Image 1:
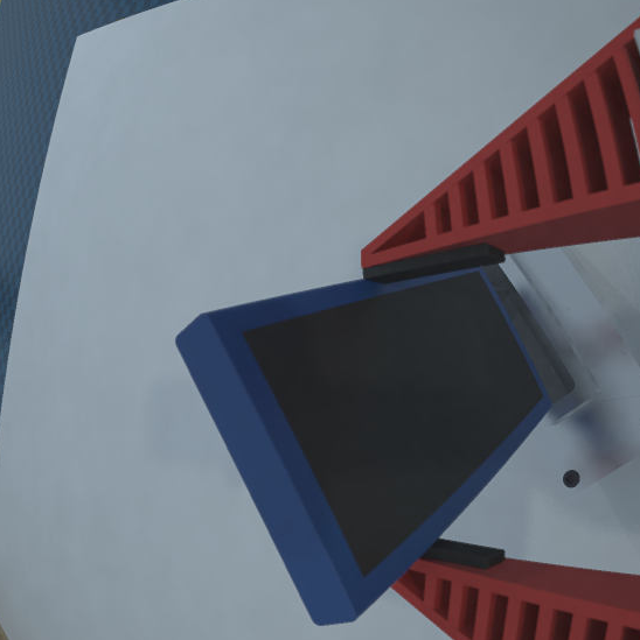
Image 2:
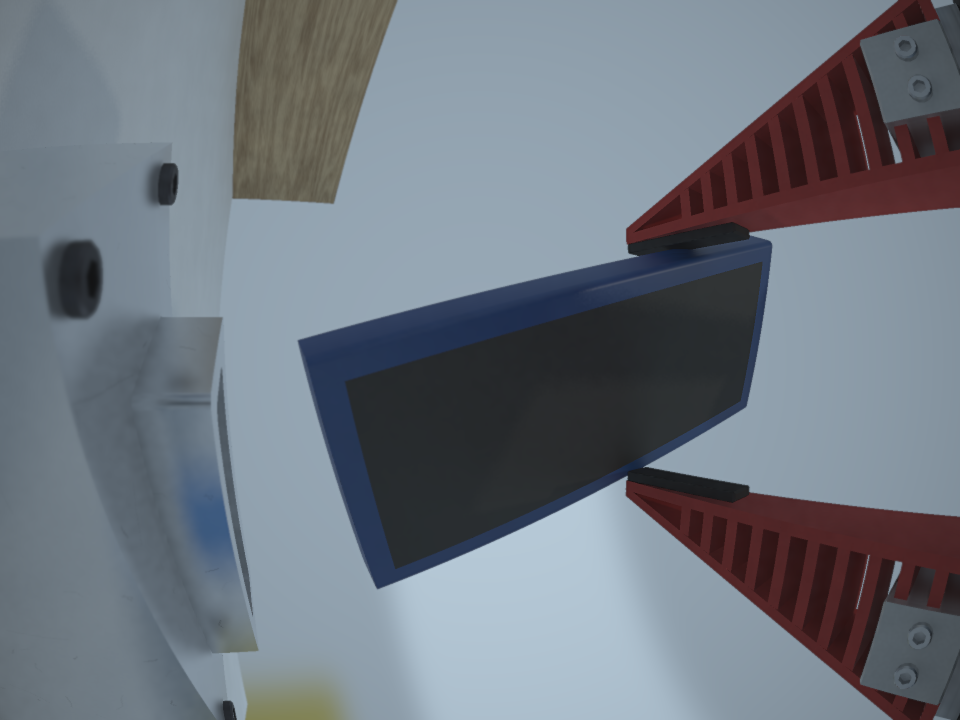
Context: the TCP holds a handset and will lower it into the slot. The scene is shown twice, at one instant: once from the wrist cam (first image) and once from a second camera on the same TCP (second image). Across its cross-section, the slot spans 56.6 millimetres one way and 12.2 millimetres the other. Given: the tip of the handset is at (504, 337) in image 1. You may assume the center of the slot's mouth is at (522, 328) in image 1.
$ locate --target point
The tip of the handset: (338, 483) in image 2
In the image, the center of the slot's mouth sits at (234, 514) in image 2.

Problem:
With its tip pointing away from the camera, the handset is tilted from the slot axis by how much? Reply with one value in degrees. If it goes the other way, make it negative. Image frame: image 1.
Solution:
7
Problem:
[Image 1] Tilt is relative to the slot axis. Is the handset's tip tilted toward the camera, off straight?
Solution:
No.
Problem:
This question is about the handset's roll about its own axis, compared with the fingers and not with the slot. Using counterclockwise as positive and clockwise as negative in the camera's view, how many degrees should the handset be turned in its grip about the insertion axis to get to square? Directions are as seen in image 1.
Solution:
-22°
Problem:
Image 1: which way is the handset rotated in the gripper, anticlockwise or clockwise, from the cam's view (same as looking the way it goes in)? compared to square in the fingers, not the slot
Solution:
anticlockwise
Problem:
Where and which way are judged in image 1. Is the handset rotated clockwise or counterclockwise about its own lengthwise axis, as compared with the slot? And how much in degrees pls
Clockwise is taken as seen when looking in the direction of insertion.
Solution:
clockwise, 9 degrees
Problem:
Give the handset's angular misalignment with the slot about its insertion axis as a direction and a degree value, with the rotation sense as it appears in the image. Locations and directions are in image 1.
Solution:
clockwise 9 deg
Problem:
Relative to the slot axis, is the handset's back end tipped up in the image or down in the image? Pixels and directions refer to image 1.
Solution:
down
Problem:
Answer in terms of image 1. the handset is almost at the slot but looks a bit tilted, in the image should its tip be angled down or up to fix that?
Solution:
its tip should be angled down.
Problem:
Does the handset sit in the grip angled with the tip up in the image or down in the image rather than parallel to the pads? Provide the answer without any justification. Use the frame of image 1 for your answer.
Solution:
up
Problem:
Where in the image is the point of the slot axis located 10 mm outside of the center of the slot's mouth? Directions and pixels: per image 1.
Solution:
(513, 325)
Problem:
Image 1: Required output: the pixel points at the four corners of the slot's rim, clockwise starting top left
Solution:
(469, 277), (493, 257), (577, 387), (549, 406)
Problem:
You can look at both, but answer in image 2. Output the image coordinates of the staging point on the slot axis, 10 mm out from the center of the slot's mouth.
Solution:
(288, 512)
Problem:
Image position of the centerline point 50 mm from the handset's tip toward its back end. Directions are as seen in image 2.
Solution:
(564, 401)
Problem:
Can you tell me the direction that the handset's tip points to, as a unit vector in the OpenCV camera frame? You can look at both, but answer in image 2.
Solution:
[-0.88, 0.27, -0.39]
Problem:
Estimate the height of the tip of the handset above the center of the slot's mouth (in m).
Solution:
0.020 m
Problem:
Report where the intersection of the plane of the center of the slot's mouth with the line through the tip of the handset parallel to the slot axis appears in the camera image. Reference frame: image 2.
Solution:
(232, 487)
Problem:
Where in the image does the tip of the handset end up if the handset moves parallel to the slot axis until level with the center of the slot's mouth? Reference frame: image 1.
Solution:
(522, 342)
